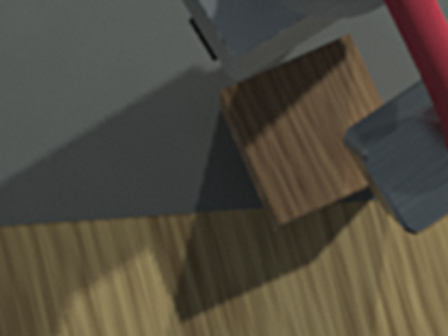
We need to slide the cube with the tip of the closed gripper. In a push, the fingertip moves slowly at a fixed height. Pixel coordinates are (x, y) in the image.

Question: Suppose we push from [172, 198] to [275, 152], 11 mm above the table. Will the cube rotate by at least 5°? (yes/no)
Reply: no
